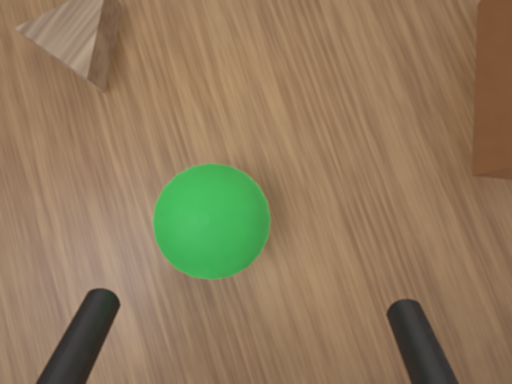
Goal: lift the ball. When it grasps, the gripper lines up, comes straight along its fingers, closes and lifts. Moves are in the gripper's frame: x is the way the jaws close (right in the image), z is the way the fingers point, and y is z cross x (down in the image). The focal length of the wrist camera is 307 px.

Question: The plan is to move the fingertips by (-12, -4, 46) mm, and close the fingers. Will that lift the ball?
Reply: Yes.

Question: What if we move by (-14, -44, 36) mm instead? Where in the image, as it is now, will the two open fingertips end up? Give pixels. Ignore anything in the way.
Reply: (98, 160) and (353, 168)

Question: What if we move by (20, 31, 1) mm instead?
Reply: (179, 339) and (411, 348)
